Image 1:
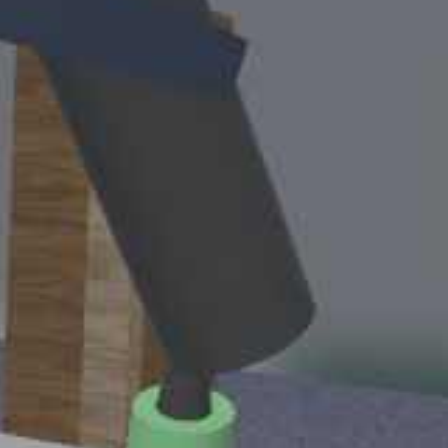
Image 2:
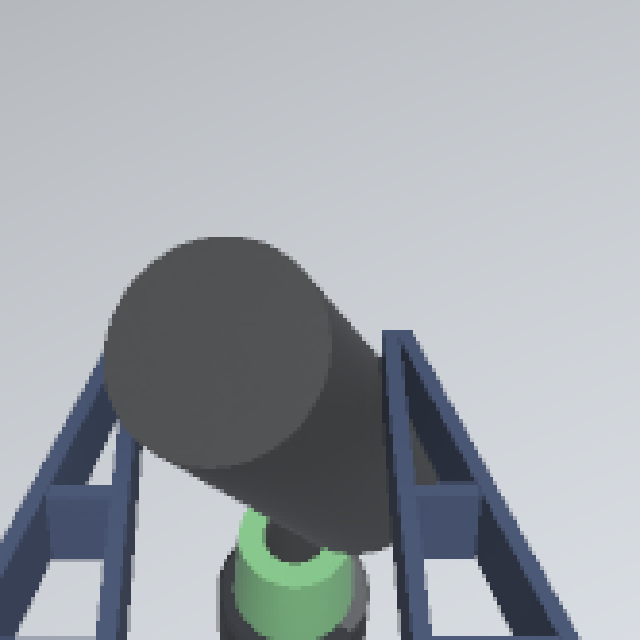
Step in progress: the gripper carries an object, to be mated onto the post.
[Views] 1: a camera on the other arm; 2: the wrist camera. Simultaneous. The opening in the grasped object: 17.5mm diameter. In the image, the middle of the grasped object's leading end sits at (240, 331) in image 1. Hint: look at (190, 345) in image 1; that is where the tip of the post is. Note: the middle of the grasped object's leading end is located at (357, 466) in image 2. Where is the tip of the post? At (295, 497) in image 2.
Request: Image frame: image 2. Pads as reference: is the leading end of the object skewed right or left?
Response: Right
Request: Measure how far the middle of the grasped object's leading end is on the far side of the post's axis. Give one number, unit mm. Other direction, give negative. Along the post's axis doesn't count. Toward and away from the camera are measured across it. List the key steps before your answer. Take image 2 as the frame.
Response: Image 2: leading end at (357, 466), post at (295, 497)
Image 1: leading end at (240, 331), post at (190, 345)
Let g be the gap along the axis, d the offset away from image 2's camera, and s the offset to the right in image 2
s ≈ 7.3 mm
In image 2 it looks 3.9 mm out along the axis: 0.5 g + 0.87 d - 0.03 s = 3.9
In image 1 it looks 2.4 mm out along the axis: 0.91 g + 0.28 d - 0.32 s = 2.4
Solving: g = 4.6 mm, d = 2.1 mm
Final answer: 2.1
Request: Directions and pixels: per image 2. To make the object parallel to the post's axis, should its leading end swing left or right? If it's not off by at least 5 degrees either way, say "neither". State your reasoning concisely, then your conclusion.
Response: Leading end at (357, 466)
50 mm back along its center line: (240, 370)
If it were straight, that would be at (379, 199)
The difference has a component of 128.8 px left
At about 10.51 px/mm, that's 128.8 / 10.51 = 12.3 mm
Its tail end leans asin(12.3 / 50) = 14° that way, so its leading end points right
Final answer: Left
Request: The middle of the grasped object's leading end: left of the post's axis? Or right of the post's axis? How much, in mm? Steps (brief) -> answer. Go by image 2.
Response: Leading end at (357, 466), post at (295, 497)
Gap along the axis ≈ 4.6 mm
Pushed straight on, it lands at (355, 485)
Its miss has a component of 59.1 px right
Scale that way ≈ 8.15 px/mm
Offset = 59.1 / 8.15 = 7.3 mm
Final answer: 7.3 mm right
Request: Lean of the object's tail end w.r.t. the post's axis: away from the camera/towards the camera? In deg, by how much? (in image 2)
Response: 21 degrees towards
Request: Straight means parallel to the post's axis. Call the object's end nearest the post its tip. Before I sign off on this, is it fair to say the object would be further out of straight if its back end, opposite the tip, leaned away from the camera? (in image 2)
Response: No
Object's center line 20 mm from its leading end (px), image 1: (187, 197)
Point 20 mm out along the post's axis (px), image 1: (203, 206)
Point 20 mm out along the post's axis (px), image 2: (298, 408)
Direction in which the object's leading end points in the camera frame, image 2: [0.26, 0.24, 0.93]
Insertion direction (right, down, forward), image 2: [-0.01, 0.57, 0.82]
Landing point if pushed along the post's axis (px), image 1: (236, 362)
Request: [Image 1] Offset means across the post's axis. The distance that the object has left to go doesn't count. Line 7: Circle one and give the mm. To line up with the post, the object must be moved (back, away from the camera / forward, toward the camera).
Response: Back, away from the camera, 3.9 mm
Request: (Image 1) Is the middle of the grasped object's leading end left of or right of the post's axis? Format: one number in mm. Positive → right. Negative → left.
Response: 6.5
